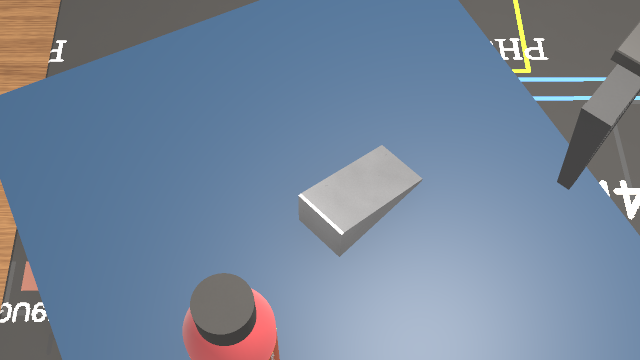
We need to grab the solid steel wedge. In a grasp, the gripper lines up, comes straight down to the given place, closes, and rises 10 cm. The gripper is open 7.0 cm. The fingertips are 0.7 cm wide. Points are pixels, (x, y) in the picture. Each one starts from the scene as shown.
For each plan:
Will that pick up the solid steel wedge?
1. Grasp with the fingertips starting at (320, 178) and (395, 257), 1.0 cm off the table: Yes
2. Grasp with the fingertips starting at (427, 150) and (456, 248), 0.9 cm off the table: No
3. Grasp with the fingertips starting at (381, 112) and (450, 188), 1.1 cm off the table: No
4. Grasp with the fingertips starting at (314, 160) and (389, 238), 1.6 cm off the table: Yes
